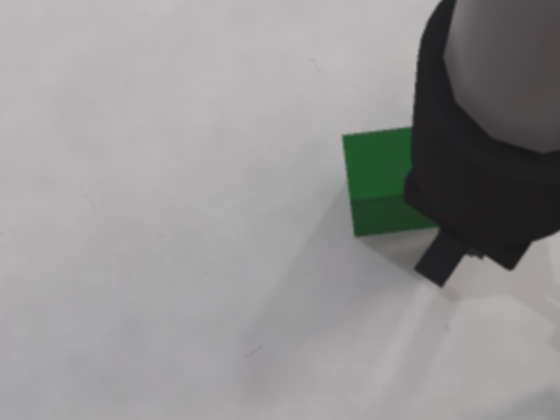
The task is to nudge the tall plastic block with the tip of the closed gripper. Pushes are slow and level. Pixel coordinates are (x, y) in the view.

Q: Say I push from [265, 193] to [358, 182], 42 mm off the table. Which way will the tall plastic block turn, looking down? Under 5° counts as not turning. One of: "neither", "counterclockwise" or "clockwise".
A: neither
